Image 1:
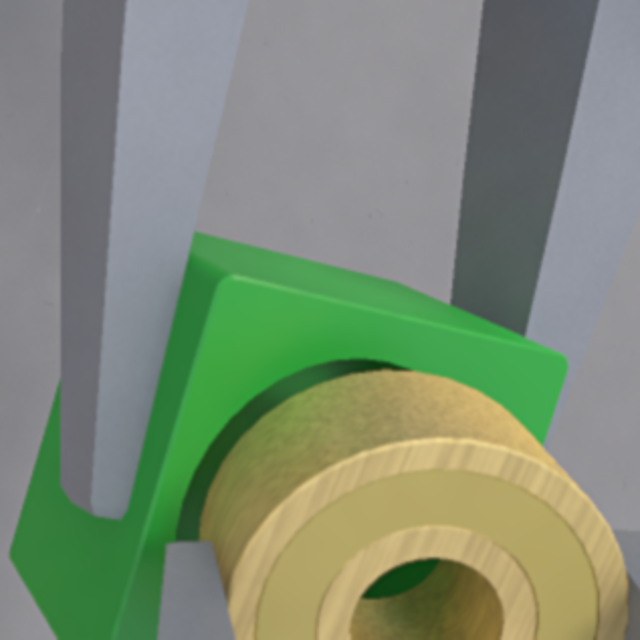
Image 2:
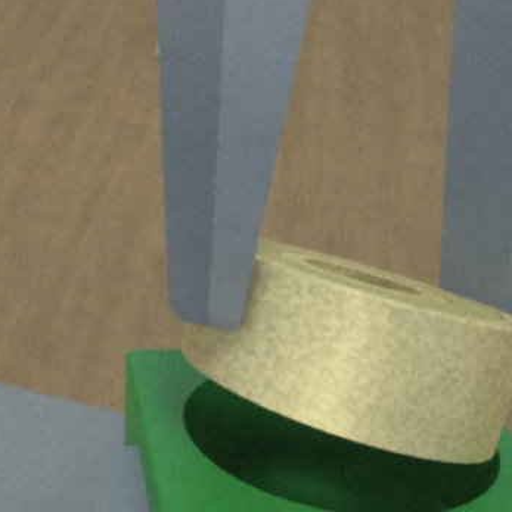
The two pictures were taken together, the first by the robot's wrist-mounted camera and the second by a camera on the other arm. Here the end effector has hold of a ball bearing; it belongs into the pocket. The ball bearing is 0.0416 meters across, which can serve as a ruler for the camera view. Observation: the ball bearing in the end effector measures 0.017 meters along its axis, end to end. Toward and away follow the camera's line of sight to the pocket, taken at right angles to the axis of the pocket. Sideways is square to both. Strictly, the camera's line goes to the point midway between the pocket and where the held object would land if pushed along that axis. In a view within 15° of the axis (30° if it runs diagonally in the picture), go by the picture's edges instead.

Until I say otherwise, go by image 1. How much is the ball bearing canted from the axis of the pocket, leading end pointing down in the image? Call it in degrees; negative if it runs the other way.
-14

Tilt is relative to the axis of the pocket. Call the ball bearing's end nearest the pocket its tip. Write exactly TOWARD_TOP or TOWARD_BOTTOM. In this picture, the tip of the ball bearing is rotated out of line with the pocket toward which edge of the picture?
TOWARD_TOP

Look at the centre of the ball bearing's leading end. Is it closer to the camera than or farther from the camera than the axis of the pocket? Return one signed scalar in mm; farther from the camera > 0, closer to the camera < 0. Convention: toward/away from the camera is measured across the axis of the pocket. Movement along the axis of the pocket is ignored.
+0.7

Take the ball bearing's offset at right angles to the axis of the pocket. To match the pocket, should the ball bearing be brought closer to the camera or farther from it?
Closer

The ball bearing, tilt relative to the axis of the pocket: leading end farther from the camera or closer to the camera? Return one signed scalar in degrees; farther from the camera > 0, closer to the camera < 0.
+10
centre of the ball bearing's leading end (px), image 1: [378, 538]
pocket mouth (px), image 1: [334, 526]
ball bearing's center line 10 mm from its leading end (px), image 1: [406, 589]
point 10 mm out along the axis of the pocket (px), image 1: [382, 566]
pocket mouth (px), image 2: [333, 426]
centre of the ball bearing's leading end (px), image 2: [329, 392]
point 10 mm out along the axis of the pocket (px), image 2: [338, 360]
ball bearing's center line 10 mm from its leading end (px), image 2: [348, 322]
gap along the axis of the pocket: 6.2 mm
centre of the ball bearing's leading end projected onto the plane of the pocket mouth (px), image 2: [326, 432]
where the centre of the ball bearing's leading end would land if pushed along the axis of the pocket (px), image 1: [349, 515]

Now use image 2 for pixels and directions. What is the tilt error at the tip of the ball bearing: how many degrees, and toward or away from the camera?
13° toward the camera
